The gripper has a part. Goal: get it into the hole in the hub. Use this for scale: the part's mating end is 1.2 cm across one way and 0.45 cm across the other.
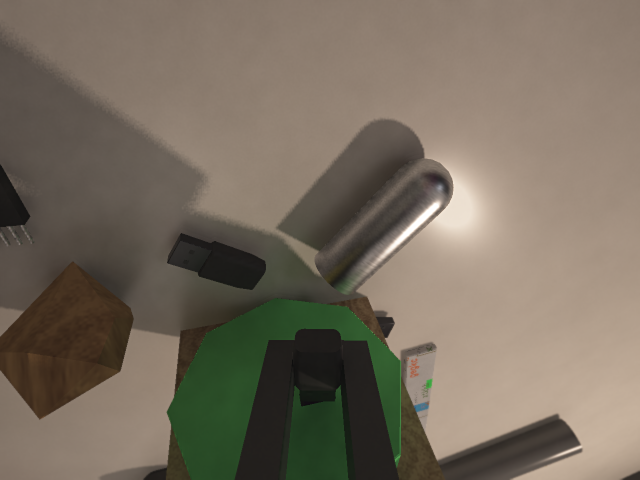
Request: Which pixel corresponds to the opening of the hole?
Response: (317, 396)
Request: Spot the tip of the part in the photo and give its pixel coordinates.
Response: (317, 395)
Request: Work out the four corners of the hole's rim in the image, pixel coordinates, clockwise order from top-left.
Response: (298, 393), (332, 385), (336, 398), (301, 406)
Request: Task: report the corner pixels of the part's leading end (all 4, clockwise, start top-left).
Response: (300, 388), (334, 389), (335, 402), (299, 401)
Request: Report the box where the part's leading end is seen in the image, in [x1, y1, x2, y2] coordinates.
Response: [299, 388, 335, 402]
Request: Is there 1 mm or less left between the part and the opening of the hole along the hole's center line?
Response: yes
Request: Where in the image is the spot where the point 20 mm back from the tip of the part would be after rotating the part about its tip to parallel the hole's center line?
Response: (315, 362)
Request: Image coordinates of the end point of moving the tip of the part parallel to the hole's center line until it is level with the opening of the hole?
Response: (317, 395)
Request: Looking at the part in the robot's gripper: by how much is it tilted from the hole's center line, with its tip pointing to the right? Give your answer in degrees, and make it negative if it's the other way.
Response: -1
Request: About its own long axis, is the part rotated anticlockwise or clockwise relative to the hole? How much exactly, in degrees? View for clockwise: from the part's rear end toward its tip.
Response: 12 deg clockwise
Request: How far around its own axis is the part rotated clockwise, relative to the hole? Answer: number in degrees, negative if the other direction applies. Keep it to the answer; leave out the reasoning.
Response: +12
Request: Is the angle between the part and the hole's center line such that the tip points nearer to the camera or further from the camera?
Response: further
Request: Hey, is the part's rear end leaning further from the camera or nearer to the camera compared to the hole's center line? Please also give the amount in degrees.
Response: 3 deg nearer
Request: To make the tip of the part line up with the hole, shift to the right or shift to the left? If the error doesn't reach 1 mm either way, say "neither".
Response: neither
